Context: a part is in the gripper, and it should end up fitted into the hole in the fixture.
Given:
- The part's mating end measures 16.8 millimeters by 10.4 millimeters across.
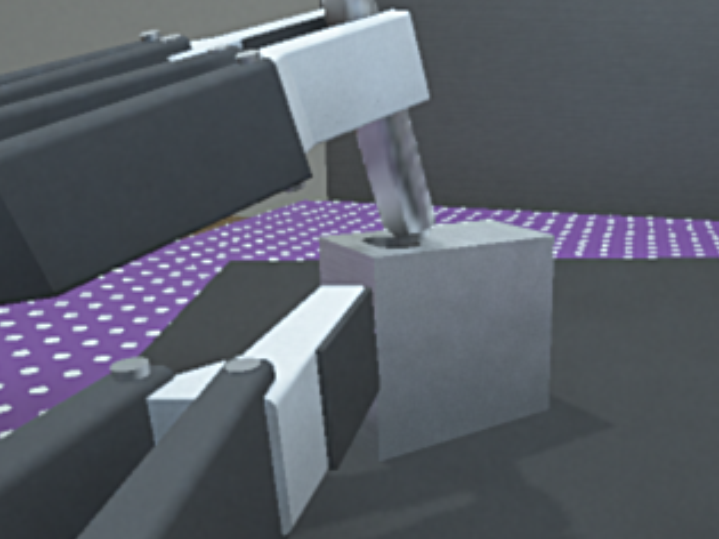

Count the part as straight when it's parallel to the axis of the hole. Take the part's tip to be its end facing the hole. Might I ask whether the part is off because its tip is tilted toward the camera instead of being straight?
No

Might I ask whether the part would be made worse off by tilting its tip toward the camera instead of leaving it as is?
No

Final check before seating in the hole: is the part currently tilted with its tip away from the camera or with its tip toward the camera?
It is tilted with its tip 14° away from the camera.

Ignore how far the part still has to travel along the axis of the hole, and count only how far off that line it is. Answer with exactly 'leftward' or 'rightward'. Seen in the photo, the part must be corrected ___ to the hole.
leftward

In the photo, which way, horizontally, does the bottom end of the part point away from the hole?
Right

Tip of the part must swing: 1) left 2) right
1

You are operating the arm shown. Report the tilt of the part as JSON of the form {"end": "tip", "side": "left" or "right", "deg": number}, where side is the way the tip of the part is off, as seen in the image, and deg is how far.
{"end": "tip", "side": "right", "deg": 13}

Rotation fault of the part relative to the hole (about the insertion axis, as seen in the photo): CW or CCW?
CCW

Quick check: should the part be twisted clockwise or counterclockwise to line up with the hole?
clockwise

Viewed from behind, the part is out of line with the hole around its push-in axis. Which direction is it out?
Counterclockwise

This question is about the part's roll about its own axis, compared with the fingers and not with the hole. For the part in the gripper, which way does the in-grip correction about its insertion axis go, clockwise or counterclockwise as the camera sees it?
clockwise

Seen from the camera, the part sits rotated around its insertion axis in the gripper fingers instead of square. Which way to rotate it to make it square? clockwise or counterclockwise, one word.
clockwise

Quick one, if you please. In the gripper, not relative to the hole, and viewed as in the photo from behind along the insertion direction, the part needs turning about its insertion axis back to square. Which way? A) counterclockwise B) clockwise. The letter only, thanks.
B
